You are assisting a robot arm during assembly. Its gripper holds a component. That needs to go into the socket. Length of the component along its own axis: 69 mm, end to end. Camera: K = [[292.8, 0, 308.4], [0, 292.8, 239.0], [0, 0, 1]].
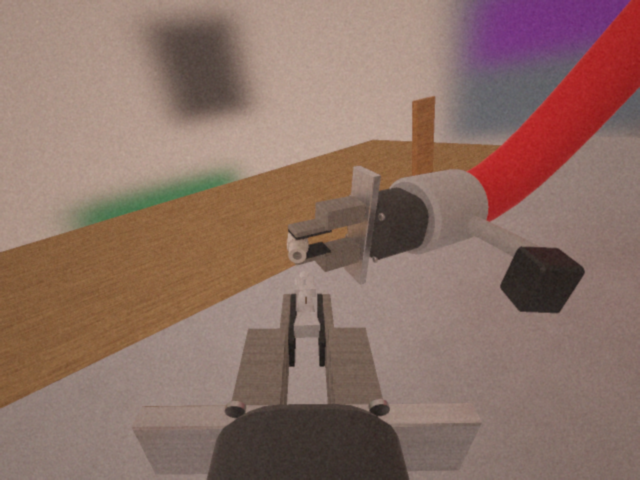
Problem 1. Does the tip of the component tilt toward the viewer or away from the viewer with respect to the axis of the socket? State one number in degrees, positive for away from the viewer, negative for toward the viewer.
+21
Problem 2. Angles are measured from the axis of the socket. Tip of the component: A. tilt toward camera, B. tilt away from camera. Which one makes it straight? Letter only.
A
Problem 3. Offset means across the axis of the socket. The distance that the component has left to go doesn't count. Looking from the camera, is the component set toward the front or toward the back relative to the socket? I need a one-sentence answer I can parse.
It is set toward the back.
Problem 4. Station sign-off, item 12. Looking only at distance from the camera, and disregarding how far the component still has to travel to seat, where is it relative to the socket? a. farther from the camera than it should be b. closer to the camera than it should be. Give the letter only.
a
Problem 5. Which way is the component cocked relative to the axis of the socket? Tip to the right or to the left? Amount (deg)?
0°
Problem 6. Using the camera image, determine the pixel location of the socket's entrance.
(297, 255)
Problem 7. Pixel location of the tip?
(304, 275)
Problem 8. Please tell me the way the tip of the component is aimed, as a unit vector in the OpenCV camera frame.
[-0.03, -0.17, 0.98]
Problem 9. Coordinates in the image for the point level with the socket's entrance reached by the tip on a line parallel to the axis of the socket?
(304, 261)
